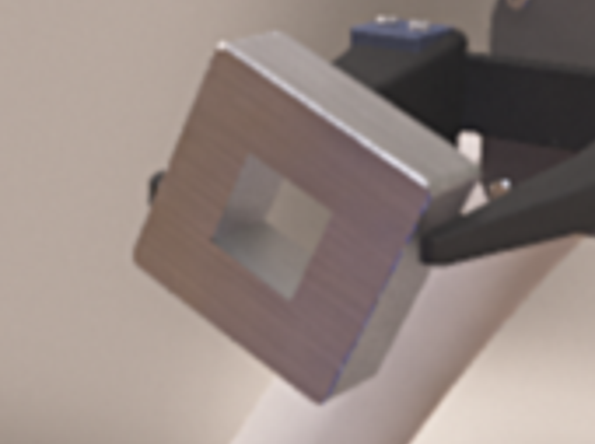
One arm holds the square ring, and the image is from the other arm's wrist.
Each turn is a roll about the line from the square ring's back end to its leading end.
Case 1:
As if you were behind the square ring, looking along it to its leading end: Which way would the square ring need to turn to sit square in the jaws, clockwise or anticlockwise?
Clockwise
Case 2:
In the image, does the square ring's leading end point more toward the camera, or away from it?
Toward
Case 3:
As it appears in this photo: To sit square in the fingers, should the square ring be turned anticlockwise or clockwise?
Anticlockwise
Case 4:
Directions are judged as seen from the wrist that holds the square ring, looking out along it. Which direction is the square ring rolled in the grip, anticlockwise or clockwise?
Anticlockwise
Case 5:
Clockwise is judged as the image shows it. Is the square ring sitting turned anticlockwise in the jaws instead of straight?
No
